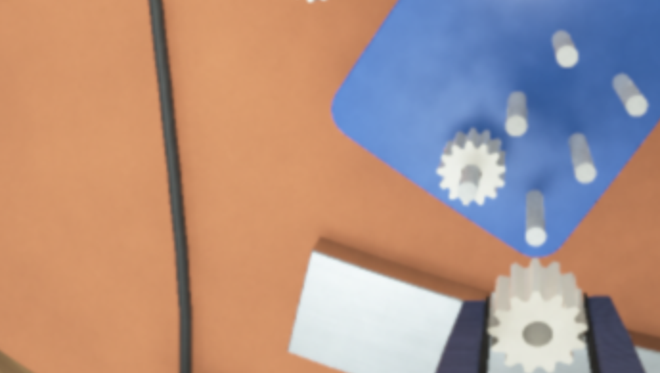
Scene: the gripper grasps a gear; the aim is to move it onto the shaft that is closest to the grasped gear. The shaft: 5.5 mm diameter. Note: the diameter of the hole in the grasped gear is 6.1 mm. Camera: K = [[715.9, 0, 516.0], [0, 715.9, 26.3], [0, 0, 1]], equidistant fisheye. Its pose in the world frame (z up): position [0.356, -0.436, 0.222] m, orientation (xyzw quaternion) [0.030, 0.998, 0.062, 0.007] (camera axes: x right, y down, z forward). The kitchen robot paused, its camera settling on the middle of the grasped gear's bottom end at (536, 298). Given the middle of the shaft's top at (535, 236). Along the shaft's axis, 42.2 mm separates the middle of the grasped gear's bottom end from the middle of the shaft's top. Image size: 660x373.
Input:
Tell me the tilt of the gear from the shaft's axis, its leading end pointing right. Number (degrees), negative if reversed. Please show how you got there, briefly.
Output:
Leading end at (536, 298)
10 mm back along its center line: (537, 321)
If it were straight, that would be at (537, 321)
The difference has a component of 0.0 px left
At about 4.92 px/mm, that's 0.0 / 4.92 = 0.0 mm
Its rear end leans asin(0.0 / 10) = 0° that way
Final answer: 0

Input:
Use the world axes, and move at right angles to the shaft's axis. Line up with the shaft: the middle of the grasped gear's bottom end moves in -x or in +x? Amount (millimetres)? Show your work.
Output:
Move right ≈ 0.3 mm, along [-1.00, 0.02, 0.00]
Move away from the camera ≈ 3.8 mm, along [0.02, 1.00, 0.00]
x: 0.3 × -1.0 + 3.8 × 0.02 = -0.2 mm
Final answer: -x, 0.2 mm

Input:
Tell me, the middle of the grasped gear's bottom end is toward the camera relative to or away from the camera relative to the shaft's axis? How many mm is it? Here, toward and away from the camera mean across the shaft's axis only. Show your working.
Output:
Leading end at (536, 298), shaft at (535, 236)
Gap along the axis ≈ 42.2 mm
Pushed straight on, it lands at (534, 224)
Its miss has a component of 12.8 px toward the camera
Scale that way ≈ 3.33 px/mm
Offset = 12.8 / 3.33 = 3.8 mm
Final answer: Toward, 3.8 mm

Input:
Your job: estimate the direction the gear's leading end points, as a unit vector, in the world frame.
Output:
[0.00, 0.00, -1.00]

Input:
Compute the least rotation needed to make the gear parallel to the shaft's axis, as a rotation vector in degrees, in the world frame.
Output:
[0, 0, 0]

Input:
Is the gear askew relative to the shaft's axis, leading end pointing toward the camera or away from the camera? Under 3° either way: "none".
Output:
none

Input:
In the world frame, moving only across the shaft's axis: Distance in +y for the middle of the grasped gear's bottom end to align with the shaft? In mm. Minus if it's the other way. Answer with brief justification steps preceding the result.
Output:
Move right ≈ 0.3 mm, along [-1.00, 0.02, 0.00]
Move away from the camera ≈ 3.8 mm, along [0.02, 1.00, 0.00]
y: 0.3 × 0.02 + 3.8 × 1.0 = 3.8 mm
Final answer: 3.8

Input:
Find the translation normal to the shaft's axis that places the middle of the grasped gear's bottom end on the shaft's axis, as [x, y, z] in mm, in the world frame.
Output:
[-0.3, 3.9, 0.0]
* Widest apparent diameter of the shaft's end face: 20 px
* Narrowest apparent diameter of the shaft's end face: 18 px
